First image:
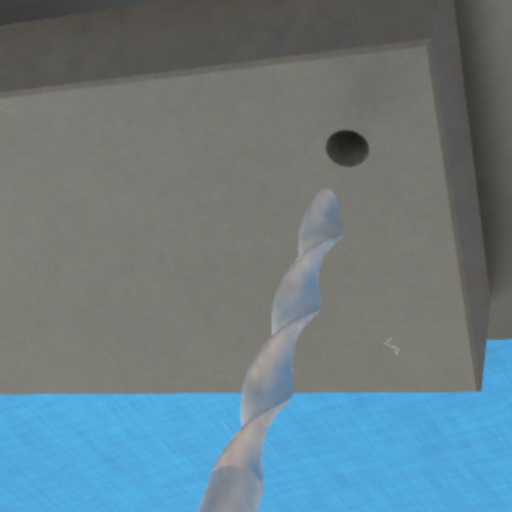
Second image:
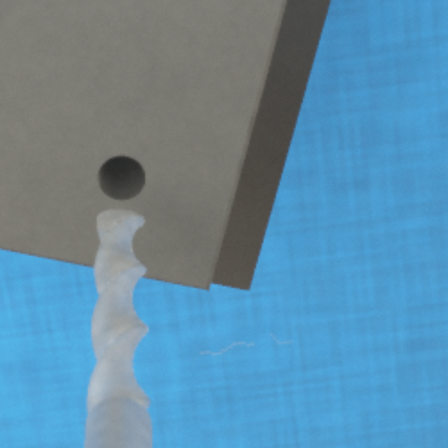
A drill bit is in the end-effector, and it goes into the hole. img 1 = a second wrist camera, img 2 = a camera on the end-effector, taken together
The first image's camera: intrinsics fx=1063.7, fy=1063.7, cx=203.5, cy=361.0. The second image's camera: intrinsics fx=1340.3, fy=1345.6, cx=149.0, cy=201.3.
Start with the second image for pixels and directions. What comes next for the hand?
It's lined up and straight, so guide it straight in.
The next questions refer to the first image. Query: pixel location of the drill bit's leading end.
(330, 205)
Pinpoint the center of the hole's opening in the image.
(347, 148)
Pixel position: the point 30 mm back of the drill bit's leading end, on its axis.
(231, 497)
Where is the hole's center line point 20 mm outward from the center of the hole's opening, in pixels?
(303, 304)
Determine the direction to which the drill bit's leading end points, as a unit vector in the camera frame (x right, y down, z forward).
[0.28, -0.70, 0.65]
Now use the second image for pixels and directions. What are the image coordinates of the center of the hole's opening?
(121, 178)
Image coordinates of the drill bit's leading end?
(120, 219)
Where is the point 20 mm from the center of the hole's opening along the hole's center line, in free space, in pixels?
(117, 295)
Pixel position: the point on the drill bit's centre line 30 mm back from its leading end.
(118, 436)
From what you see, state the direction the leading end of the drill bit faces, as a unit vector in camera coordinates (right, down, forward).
[-0.02, -0.36, 0.93]
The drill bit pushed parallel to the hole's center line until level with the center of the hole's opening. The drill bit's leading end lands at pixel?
(122, 177)
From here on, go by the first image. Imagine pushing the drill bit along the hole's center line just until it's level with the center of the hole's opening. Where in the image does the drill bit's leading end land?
(346, 148)
